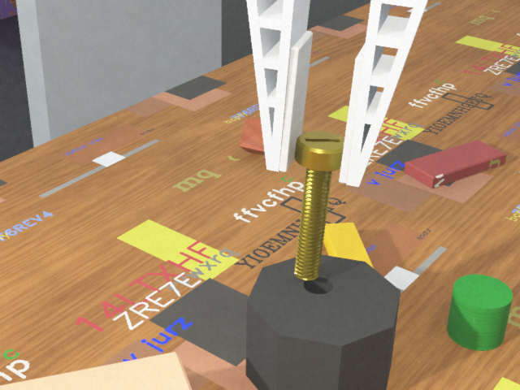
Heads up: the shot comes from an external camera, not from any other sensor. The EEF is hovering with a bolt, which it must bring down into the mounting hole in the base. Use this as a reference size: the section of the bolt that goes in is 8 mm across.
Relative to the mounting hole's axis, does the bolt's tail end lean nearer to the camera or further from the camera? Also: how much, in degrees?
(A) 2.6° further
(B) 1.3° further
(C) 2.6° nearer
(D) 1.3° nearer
A
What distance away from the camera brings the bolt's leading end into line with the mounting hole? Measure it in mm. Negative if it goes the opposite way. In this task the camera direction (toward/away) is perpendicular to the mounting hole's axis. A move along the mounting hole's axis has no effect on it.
-2.5
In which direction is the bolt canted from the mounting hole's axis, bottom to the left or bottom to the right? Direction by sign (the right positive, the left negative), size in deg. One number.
-3.0
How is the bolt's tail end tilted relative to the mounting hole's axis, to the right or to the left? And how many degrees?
3.0° right
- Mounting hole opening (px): [318, 285]
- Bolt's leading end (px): [306, 274]
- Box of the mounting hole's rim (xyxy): [303, 276, 332, 294]
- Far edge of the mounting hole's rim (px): [318, 276]
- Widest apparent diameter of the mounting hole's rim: 30 px
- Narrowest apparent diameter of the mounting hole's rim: 17 px
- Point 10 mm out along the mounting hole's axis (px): [319, 258]
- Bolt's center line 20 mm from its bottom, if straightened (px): [309, 219]
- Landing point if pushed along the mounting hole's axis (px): [306, 279]
